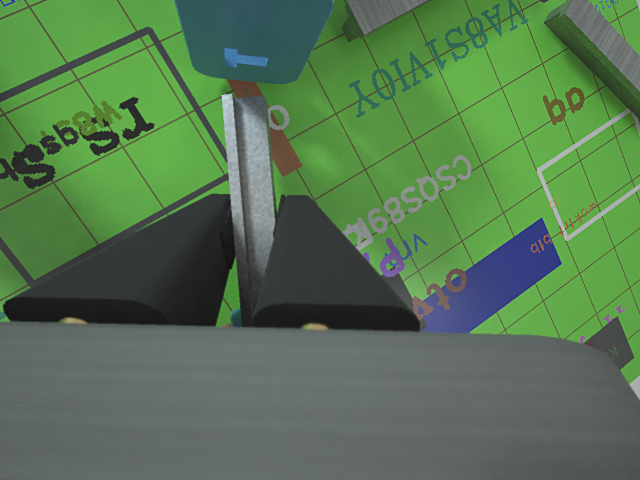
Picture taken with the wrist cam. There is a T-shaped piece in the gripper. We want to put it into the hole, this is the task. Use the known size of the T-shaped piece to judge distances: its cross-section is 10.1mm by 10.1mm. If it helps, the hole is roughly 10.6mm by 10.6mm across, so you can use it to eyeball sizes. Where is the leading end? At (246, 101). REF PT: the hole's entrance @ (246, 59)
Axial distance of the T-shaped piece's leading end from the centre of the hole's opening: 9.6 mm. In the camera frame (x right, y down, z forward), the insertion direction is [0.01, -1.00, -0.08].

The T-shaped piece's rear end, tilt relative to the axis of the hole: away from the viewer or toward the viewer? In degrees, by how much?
Toward, 6°

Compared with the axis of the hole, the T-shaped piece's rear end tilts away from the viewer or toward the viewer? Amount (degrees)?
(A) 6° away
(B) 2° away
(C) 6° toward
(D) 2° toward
C

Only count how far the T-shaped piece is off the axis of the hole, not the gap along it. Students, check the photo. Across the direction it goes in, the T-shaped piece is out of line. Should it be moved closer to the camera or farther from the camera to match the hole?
Closer

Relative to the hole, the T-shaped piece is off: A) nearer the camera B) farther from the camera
B

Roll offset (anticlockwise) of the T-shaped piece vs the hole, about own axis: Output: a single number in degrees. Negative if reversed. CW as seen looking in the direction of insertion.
+16

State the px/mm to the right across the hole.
4.0

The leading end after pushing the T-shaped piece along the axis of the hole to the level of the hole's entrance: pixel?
(246, 63)

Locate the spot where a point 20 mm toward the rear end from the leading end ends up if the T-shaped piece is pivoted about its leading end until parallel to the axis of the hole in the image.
(246, 177)

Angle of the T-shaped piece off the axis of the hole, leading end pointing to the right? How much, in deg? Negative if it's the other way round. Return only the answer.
-5

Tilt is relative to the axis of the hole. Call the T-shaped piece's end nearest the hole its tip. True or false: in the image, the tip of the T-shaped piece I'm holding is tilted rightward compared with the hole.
False

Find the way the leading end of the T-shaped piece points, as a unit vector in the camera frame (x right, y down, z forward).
[-0.09, -1.00, 0.01]

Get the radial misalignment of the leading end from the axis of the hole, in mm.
2.0 mm
